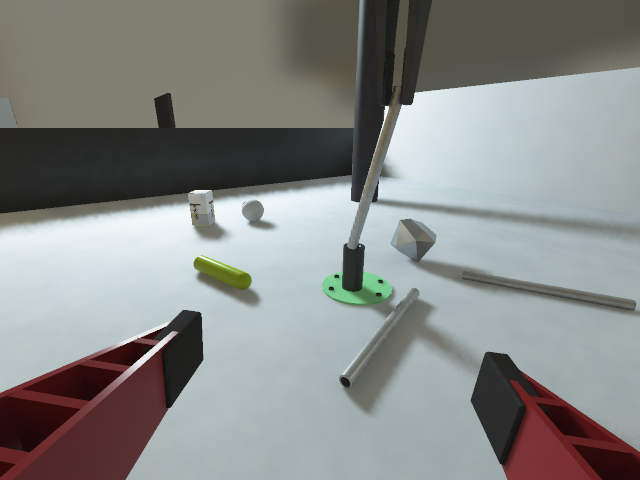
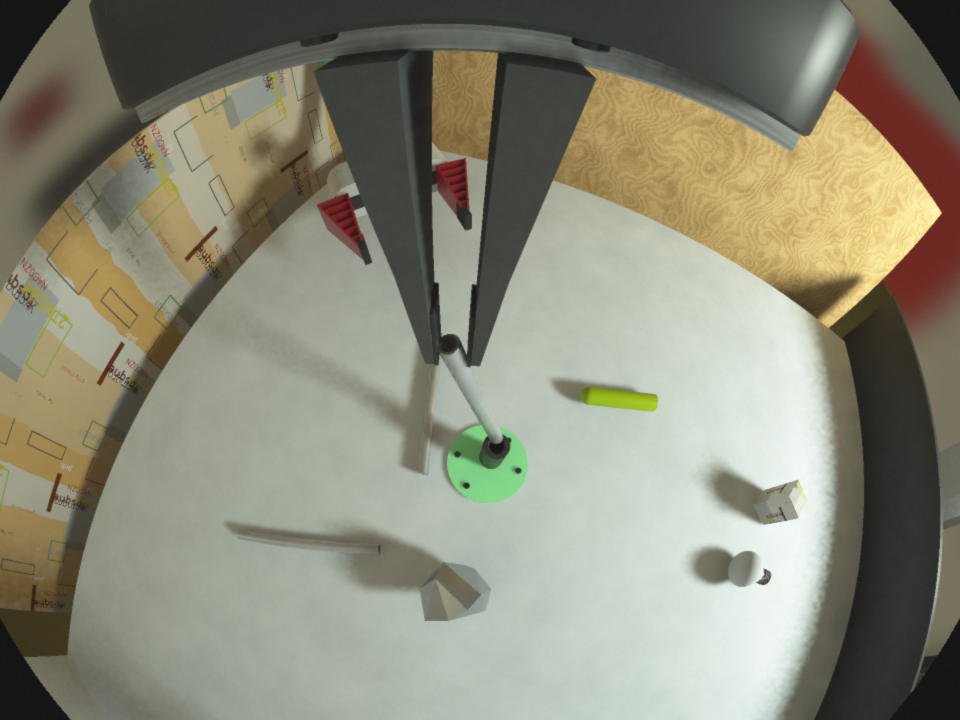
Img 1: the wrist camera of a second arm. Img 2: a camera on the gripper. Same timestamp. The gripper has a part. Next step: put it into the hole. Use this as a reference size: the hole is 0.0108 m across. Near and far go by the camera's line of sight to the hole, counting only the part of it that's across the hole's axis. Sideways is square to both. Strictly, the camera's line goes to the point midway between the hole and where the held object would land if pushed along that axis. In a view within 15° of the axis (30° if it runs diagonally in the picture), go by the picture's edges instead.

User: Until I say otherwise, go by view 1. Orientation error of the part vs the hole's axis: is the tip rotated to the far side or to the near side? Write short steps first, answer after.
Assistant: If it were straight, the part would be seen about 70° from end-on
It's seen about 65° from end-on
Its upper end leans 70 - 65 = 5° to the near side, so its tip points to the far side
=> Far side
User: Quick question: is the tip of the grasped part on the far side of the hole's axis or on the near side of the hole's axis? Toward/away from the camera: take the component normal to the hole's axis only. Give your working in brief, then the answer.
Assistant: View 1: tip at (351, 246), hole at (354, 246)
View 2: tip at (496, 437), hole at (496, 445)
Let g be the gap along the axis, d the offset away from view 1's camera, and s the offset to the right in view 1
s ≈ -2.1 mm
In view 1 it looks -0.7 mm out along the axis: 0.94 g + 0.35 d = -0.7
In view 2 it looks -2.9 mm across the axis (right is positive): 0.76 d - 0.65 s = -2.9
Solving: g = 1.3 mm, d = -5.6 mm
=> Near side
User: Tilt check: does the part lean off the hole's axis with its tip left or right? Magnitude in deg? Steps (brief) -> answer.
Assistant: Tip at (351, 246)
50 mm back along its center line: (367, 195)
If it were straight, that would be at (354, 191)
The difference has a component of 13.3 px right
At about 1.2 px/mm, that's 13.3 / 1.2 = 11.1 mm
Its upper end leans asin(11.1 / 50) = 13° that way, so its tip points left
=> Left, 13°
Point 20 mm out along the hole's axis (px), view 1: (355, 225)
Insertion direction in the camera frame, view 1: [0.00, 0.94, 0.35]
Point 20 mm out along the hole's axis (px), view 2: (500, 438)
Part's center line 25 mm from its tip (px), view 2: (491, 427)
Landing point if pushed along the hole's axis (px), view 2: (496, 437)
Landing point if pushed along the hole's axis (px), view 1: (351, 248)
